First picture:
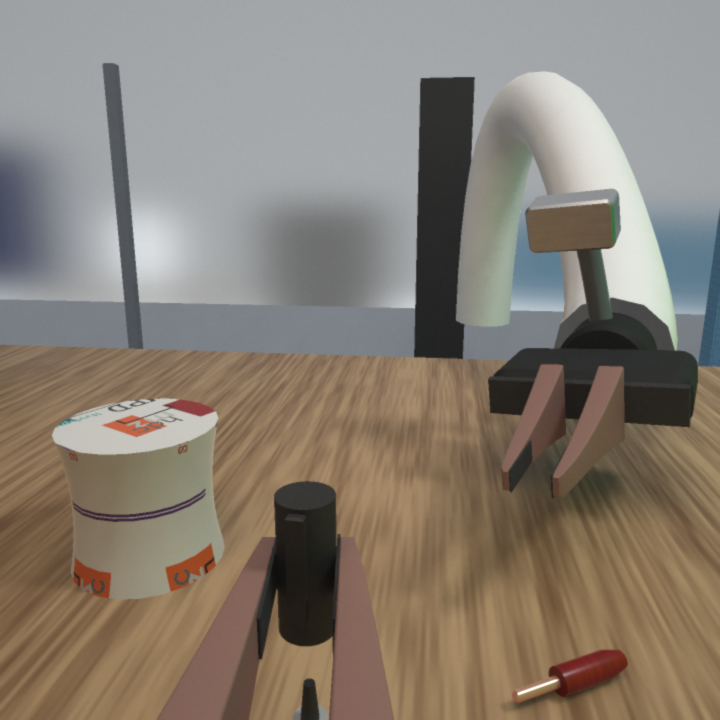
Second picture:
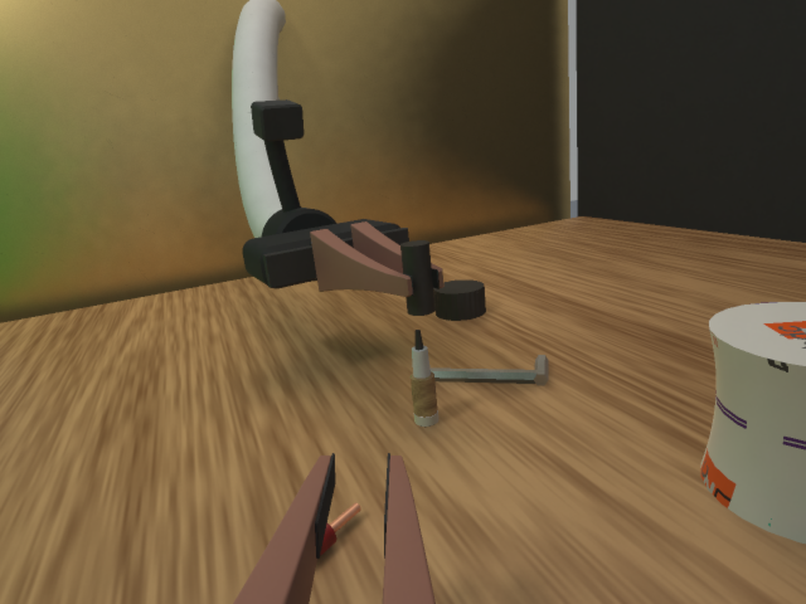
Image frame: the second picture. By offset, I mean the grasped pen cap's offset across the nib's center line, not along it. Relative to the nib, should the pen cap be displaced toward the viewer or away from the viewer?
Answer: Away from the viewer
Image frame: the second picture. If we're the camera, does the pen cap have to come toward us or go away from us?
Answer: away from us
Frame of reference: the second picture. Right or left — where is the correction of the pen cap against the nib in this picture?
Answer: Left
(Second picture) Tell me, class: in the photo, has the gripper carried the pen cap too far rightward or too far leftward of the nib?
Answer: It has carried it too far rightward.
